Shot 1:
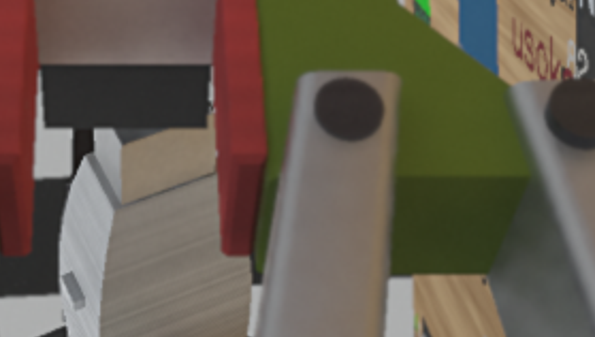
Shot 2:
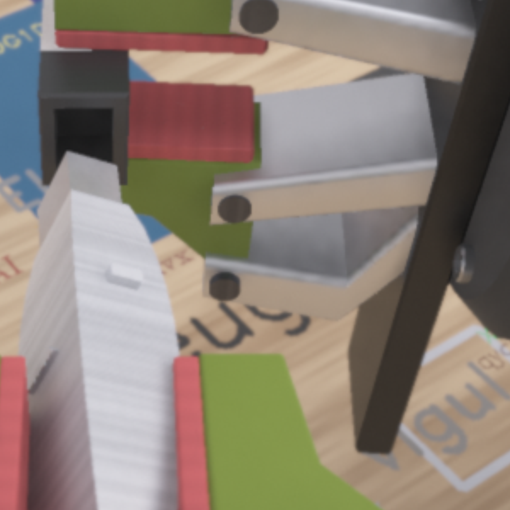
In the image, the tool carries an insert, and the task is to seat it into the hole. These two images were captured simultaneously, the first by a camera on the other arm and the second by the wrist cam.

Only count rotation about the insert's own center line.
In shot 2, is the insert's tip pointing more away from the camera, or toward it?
away

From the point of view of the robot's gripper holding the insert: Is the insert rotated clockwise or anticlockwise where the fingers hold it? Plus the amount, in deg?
clockwise, 24°

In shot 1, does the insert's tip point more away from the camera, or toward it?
toward
